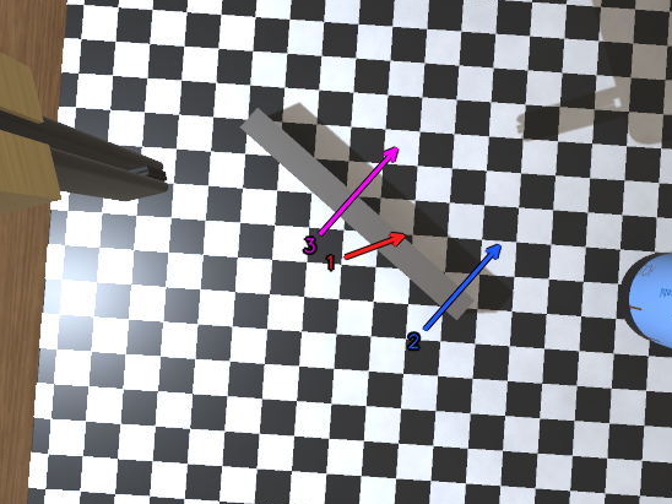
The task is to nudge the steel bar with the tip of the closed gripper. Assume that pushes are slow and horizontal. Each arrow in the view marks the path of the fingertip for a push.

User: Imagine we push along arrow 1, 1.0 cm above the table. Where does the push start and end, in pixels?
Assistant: From (346, 257) to (402, 236)

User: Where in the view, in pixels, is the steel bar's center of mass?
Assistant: (357, 214)

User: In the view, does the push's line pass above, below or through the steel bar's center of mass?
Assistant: Below it

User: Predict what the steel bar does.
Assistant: It slides, and turns counterclockwise by about 15° (seen from above).
